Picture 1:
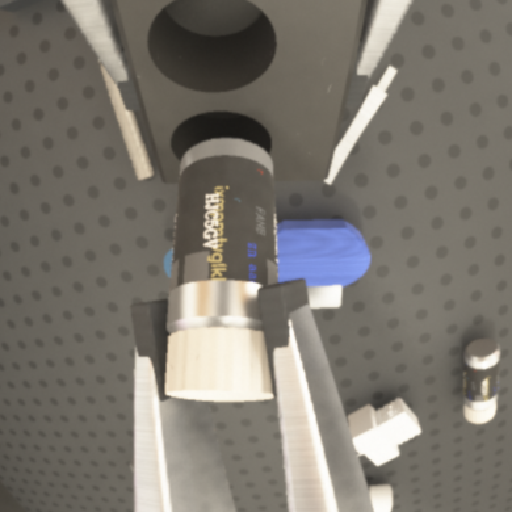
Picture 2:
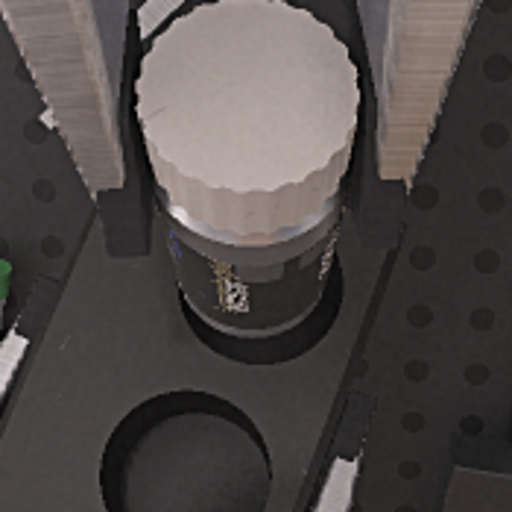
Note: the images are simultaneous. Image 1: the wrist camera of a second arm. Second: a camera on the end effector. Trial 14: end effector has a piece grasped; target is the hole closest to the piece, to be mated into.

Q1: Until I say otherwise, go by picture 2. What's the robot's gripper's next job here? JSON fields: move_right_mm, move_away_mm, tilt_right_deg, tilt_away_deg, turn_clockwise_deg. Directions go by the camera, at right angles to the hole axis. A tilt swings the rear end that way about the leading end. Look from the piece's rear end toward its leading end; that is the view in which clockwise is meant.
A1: {"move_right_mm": 1.2, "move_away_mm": -1.2, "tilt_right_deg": 0, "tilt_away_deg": 0, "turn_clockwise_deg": 0}
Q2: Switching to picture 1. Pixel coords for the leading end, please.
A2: (226, 162)
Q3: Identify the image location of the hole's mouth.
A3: (221, 145)
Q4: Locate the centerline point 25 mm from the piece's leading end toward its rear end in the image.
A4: (225, 248)
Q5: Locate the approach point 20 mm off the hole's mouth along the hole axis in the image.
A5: (219, 210)
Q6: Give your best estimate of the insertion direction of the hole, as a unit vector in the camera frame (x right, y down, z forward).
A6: [0.02, -0.82, 0.58]
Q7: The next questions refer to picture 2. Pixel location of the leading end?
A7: (252, 267)
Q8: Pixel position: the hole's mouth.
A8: (260, 283)
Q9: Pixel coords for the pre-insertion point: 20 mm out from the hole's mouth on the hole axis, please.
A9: (259, 241)
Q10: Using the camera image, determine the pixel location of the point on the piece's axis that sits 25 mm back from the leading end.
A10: (251, 209)
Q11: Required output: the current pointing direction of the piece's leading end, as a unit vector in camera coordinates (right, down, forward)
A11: [0.09, 0.17, 0.98]
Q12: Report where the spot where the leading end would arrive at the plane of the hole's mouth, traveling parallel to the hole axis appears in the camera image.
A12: (253, 276)
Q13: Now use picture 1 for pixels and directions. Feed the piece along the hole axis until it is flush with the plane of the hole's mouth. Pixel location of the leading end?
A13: (227, 147)
